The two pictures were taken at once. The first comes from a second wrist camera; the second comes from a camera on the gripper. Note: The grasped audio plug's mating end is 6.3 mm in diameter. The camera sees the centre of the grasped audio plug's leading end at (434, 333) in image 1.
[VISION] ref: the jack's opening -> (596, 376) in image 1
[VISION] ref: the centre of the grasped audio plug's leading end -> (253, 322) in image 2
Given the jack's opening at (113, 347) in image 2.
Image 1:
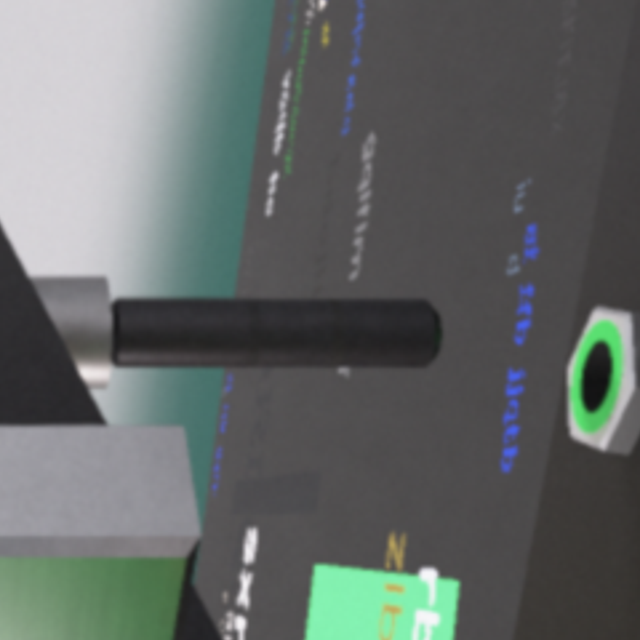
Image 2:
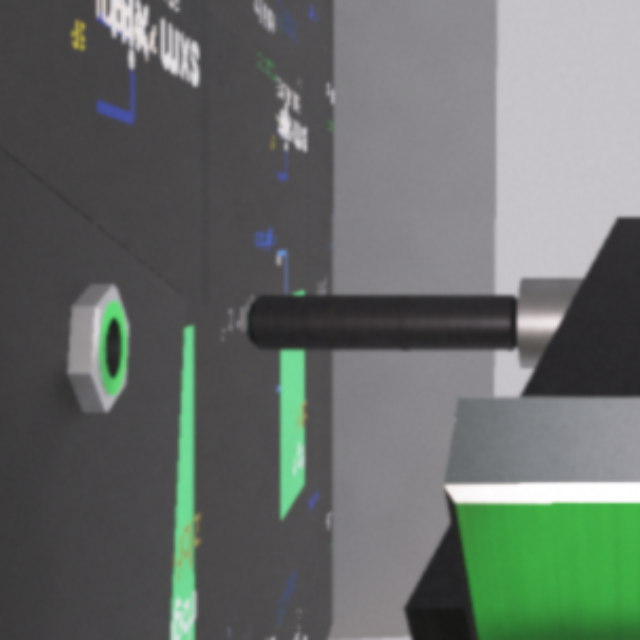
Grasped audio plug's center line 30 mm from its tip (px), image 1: (105, 332)
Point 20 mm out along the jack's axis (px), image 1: (376, 340)
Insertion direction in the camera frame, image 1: [0.99, 0.16, 0.02]
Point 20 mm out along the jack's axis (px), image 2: (306, 347)
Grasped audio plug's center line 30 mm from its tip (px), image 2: (522, 323)
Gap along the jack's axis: 14.1 mm
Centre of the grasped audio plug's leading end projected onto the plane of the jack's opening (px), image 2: (118, 322)
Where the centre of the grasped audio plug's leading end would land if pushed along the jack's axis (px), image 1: (585, 358)
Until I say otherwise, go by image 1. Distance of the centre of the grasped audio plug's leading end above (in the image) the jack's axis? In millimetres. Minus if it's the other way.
1.4
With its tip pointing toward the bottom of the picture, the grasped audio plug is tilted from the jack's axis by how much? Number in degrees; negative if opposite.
-9.2
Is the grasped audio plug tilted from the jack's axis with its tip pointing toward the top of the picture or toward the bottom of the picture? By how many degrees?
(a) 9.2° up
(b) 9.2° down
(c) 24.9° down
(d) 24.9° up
a
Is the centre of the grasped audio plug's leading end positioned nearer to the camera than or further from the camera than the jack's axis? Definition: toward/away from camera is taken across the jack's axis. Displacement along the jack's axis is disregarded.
Further
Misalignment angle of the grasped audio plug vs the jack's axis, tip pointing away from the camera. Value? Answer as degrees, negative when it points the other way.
1.1
